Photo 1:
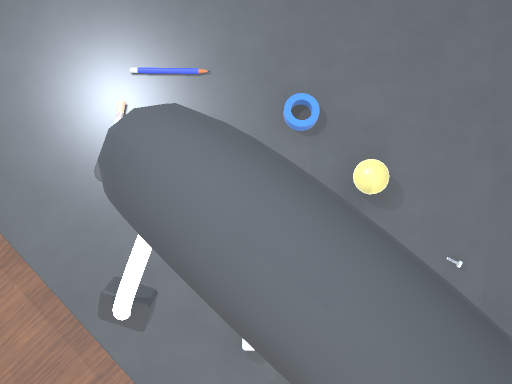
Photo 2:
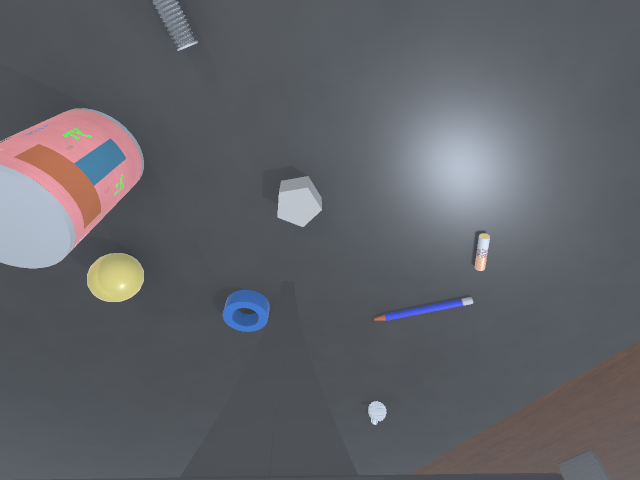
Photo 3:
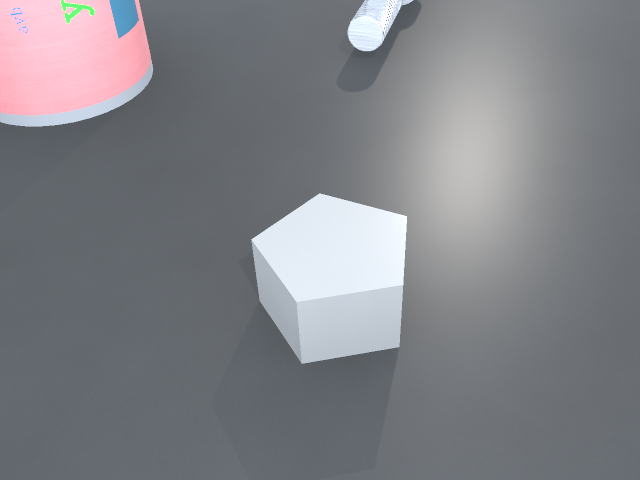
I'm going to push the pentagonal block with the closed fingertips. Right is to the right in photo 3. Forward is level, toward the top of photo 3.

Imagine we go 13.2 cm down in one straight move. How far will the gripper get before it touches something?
All the way
